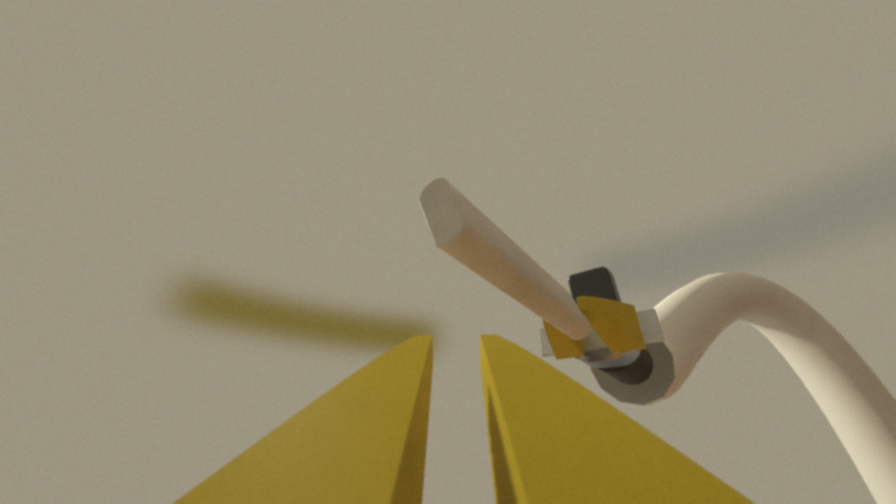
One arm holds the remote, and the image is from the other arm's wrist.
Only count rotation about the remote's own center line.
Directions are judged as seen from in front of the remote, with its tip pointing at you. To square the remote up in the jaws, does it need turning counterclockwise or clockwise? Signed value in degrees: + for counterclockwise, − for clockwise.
-23
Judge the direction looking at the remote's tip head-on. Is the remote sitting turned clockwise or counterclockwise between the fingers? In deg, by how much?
23° counterclockwise
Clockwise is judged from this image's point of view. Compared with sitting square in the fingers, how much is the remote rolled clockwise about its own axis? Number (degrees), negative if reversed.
-23
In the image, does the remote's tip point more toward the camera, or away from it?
Toward
